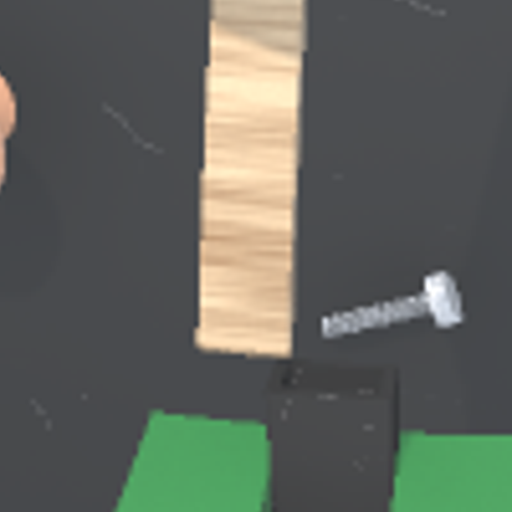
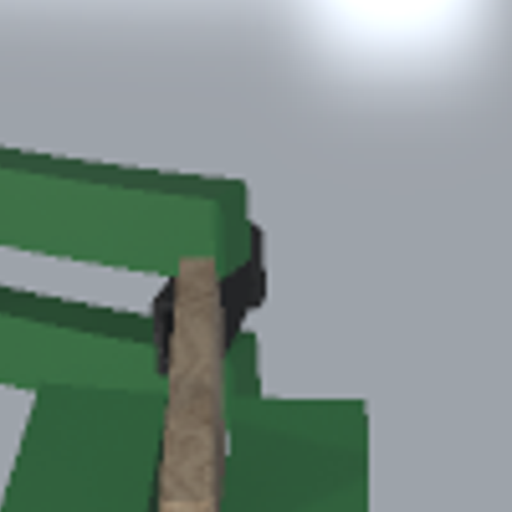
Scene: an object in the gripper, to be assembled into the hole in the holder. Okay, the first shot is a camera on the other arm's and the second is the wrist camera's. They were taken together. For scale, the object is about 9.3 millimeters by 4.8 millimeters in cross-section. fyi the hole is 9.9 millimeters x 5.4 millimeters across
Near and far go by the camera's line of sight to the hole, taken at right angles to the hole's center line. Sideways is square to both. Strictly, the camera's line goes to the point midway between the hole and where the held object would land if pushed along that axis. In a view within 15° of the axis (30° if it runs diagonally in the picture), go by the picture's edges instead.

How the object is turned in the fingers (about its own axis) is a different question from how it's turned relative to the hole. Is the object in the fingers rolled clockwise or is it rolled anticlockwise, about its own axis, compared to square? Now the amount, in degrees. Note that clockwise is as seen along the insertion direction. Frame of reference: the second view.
5 degrees anticlockwise
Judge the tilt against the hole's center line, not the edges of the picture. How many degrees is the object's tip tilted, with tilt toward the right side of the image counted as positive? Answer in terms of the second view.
-11°
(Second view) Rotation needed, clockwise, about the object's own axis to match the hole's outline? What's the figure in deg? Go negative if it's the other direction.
+4
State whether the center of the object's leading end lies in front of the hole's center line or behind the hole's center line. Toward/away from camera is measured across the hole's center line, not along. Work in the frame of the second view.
in front
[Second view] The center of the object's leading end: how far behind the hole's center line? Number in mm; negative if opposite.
-10
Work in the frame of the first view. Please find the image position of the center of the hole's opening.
[332, 378]
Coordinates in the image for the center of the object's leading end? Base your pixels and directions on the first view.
[245, 349]
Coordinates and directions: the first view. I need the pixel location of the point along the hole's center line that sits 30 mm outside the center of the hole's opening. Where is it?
[324, 115]
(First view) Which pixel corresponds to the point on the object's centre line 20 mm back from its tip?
[251, 173]
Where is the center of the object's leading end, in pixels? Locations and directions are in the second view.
[201, 286]
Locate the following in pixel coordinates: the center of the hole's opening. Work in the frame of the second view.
[182, 340]
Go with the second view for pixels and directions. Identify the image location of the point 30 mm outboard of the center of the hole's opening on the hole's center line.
[125, 427]
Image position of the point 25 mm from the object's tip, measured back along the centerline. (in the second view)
[198, 358]
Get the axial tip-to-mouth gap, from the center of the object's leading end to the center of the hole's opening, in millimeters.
1
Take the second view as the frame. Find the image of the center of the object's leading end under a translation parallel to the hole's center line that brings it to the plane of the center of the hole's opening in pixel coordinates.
[202, 283]
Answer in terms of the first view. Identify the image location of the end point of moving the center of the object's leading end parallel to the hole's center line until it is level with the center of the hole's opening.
[246, 357]
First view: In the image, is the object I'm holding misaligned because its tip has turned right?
No
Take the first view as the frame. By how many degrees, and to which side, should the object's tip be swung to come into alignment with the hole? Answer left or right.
4 degrees, right
